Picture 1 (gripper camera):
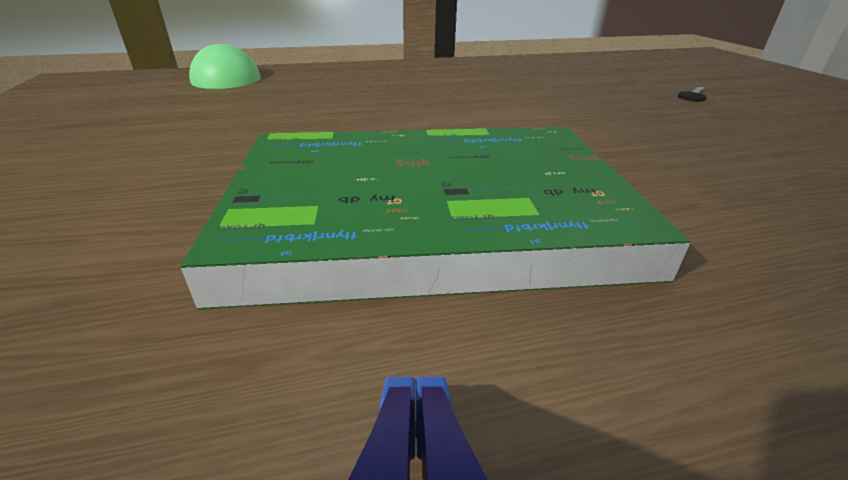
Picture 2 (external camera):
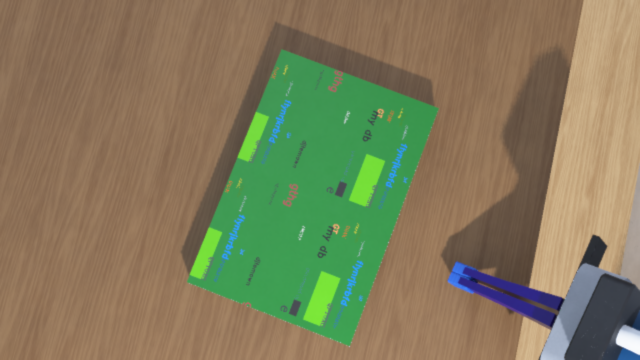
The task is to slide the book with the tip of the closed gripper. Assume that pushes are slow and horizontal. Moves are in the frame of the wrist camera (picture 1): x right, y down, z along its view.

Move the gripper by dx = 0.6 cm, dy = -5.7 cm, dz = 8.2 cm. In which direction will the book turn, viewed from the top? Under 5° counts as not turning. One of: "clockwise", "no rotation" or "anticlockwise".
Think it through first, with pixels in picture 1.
The push goes from (415, 403) to (430, 225).
In picture 1, it goes mostly up.
The center of mass is at (429, 194).
The push's line passes through the center of mass.
Pushing up, through the center of mass, slides it with almost no turn.
Answer: no rotation
